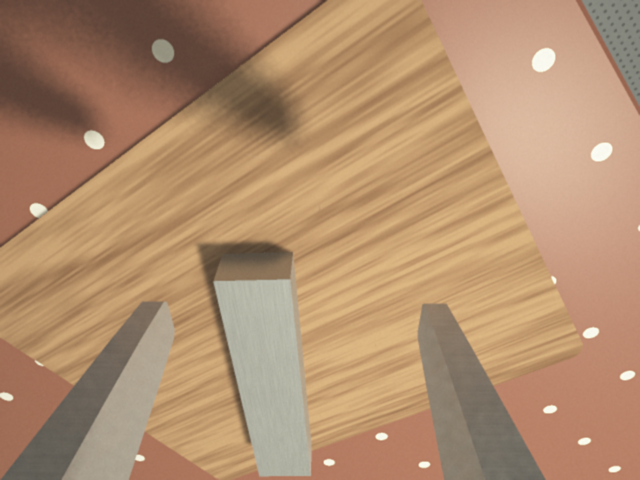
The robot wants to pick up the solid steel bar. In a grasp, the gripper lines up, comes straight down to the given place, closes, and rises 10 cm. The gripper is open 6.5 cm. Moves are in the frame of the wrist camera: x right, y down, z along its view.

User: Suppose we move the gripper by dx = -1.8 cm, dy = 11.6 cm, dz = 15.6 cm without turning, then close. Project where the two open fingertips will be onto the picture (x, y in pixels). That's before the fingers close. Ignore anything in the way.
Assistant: (229, 457) and (332, 458)

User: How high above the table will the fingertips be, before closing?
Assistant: 1.0 cm

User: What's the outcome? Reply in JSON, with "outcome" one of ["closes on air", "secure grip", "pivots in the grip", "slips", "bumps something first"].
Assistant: {"outcome": "pivots in the grip"}
